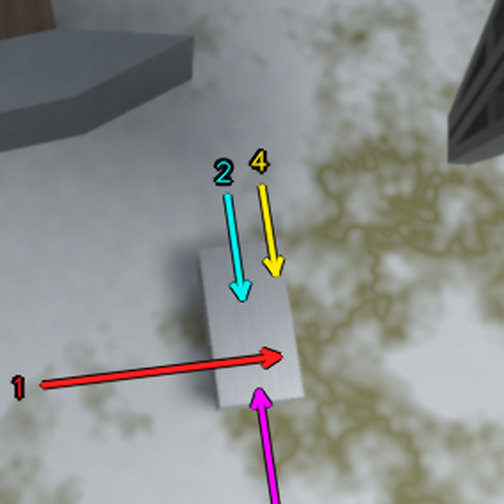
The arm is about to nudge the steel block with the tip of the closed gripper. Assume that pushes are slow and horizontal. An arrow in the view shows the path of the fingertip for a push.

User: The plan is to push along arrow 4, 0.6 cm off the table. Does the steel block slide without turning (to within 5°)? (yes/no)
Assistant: no
